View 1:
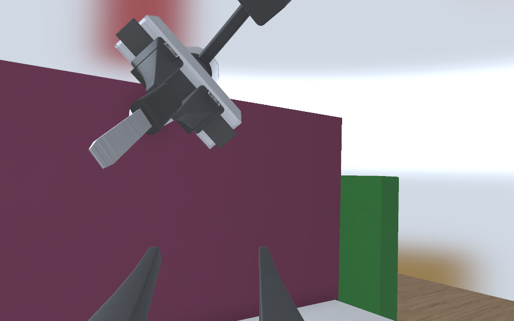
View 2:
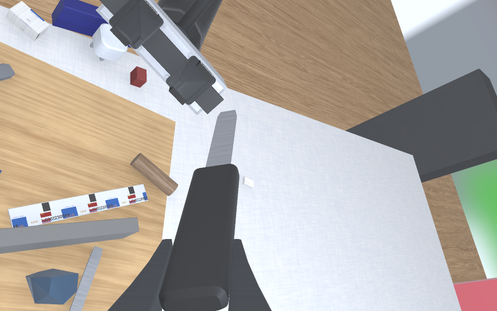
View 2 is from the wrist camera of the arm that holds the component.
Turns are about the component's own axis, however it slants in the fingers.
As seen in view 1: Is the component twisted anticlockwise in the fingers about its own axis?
No
